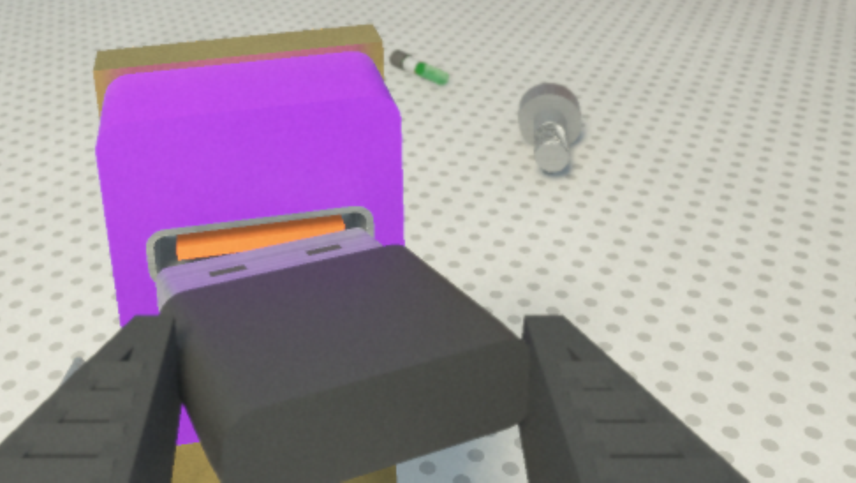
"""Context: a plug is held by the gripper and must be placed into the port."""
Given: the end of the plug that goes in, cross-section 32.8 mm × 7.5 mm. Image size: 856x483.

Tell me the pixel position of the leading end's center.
(266, 270)

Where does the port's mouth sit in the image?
(262, 245)

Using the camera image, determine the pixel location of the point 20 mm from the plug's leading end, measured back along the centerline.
(314, 328)

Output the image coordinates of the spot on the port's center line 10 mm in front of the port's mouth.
(268, 284)

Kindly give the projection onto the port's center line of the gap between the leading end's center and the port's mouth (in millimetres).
7 mm

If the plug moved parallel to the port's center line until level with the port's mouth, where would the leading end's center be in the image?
(262, 245)

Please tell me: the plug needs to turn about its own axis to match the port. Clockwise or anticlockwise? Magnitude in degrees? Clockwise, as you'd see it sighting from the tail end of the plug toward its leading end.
anticlockwise, 2 degrees

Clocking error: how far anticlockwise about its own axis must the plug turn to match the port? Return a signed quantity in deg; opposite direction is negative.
2

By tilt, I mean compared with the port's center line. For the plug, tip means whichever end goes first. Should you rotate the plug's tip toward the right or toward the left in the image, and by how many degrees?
Toward the right, 14°

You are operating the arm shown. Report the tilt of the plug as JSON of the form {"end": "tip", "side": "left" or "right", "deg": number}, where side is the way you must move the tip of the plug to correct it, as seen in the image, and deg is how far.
{"end": "tip", "side": "right", "deg": 14}

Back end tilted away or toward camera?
toward

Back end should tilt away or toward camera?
away

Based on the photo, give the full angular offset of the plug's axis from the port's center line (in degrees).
17 degrees
